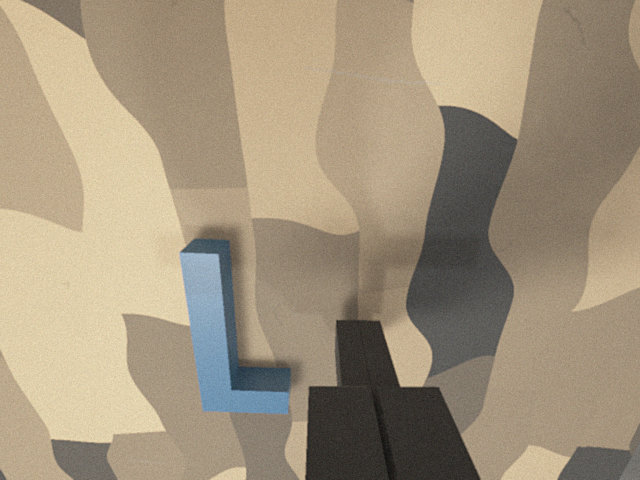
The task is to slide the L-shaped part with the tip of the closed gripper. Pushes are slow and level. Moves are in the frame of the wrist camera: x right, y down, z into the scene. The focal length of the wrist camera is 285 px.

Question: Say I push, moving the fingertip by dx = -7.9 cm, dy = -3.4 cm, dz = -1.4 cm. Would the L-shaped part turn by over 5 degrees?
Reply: Yes.

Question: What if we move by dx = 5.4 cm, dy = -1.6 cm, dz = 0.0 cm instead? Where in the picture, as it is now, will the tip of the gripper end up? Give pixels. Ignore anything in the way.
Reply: (471, 298)

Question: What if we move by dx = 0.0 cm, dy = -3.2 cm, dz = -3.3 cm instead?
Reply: (368, 273)

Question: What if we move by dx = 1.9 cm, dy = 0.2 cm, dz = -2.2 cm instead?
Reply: (411, 356)
